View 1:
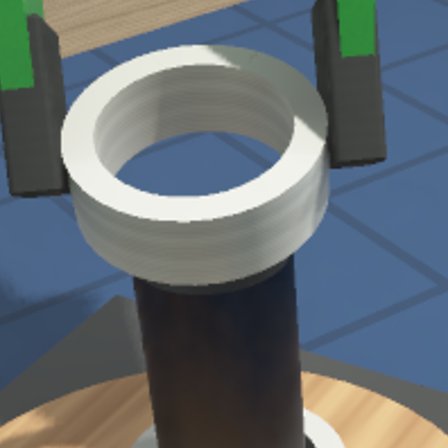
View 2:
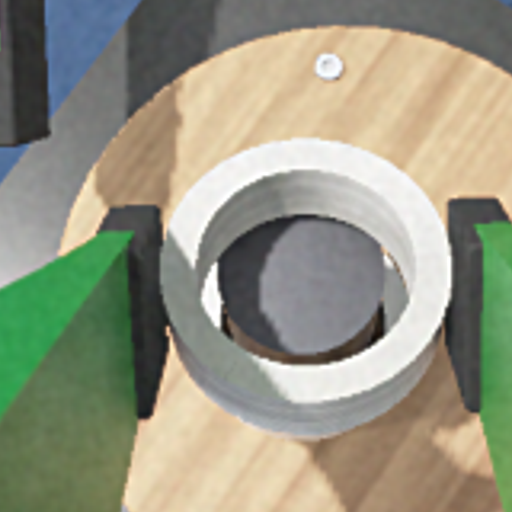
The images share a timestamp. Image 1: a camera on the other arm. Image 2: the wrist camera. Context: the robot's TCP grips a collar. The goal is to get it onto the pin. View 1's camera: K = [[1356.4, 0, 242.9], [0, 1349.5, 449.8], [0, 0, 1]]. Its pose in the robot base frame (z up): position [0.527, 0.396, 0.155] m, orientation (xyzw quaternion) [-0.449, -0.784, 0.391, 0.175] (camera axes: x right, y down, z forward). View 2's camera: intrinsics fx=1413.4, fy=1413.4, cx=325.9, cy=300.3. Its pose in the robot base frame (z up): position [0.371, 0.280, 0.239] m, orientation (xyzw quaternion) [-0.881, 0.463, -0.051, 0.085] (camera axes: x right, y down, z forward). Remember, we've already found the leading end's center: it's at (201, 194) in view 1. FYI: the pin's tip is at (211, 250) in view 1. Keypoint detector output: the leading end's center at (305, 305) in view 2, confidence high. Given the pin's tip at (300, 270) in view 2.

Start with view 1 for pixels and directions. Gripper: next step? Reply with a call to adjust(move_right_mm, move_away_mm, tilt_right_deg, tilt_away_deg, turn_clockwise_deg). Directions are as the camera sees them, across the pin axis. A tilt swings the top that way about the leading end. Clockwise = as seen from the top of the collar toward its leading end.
adjust(0.4, -5.6, 1, 14, 0)
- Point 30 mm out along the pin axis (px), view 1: (188, 31)
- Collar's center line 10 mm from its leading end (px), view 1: (194, 135)
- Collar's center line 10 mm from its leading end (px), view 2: (306, 269)
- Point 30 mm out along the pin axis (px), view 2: (299, 209)
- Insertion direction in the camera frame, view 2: [-0.01, 0.20, 0.98]
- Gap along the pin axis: 5.3 mm
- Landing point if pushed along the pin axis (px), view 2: (305, 313)
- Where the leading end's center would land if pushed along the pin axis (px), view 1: (205, 229)
